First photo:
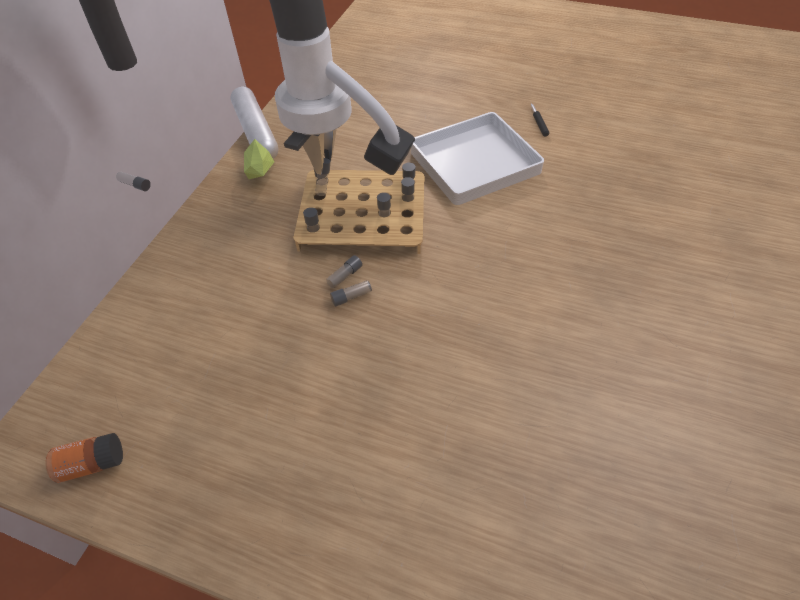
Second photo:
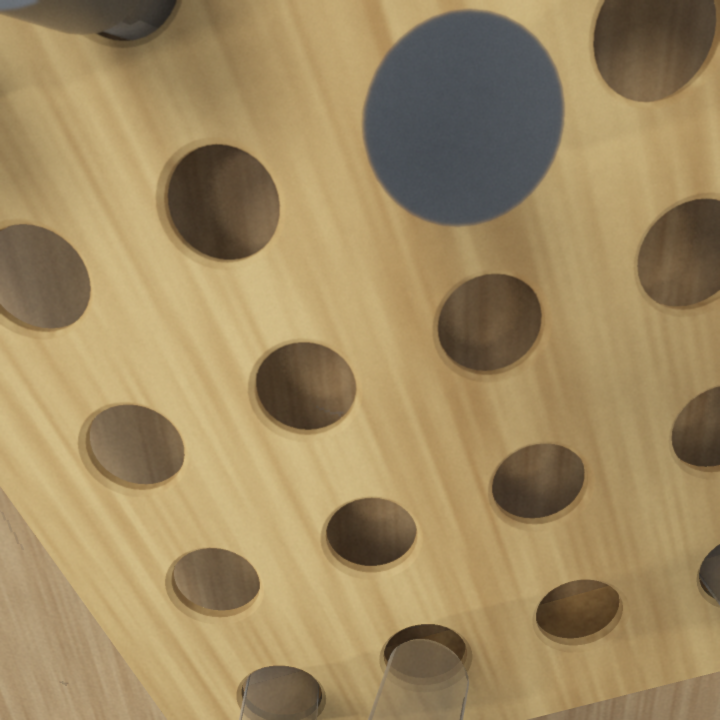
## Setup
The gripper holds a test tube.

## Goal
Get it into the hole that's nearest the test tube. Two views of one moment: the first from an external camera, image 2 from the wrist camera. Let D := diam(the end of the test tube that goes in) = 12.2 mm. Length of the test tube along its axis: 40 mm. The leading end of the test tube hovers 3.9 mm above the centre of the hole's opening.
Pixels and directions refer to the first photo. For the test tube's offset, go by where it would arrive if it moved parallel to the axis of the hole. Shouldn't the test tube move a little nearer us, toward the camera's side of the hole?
No

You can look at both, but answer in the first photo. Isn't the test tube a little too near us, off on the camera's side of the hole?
Yes

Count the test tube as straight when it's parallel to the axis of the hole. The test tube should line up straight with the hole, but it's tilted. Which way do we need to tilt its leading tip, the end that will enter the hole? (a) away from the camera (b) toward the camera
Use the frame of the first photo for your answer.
a

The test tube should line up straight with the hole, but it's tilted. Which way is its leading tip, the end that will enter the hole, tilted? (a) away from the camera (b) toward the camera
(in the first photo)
b
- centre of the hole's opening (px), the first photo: (319, 195)
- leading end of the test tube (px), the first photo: (320, 193)
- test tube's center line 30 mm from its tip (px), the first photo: (323, 169)
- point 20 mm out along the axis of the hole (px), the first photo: (317, 182)
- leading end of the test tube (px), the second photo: (429, 669)
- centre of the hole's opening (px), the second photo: (425, 659)
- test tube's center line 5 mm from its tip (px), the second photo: (422, 696)
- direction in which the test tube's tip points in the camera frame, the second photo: [0.31, -0.29, 0.91]
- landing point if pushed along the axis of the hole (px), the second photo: (426, 648)
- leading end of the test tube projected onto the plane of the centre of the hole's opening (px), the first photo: (321, 196)
